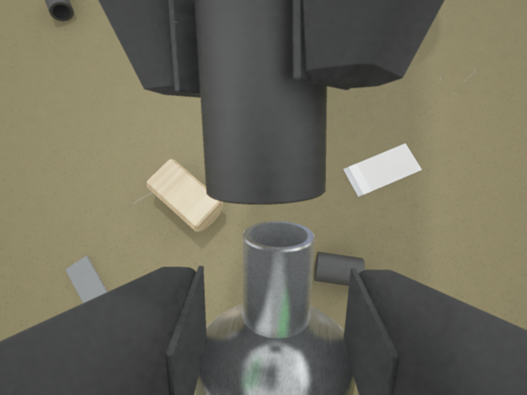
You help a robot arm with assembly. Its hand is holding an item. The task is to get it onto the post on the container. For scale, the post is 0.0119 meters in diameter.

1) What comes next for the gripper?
Swing the item's rear end 2 deg to the right and 6 deg toward the viewer, pivoting on its leading end. Shift the item 2.1 mm to the right and 3.6 mm away from the viewer. Then slide it straight on.
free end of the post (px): (278, 233)
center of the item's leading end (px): (266, 191)
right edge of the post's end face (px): (314, 234)
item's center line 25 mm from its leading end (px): (261, 5)
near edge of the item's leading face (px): (263, 205)
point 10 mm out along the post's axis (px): (280, 174)
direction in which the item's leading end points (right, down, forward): [0.02, 0.98, 0.20]
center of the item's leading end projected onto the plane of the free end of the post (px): (265, 243)
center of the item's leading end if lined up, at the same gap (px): (280, 185)
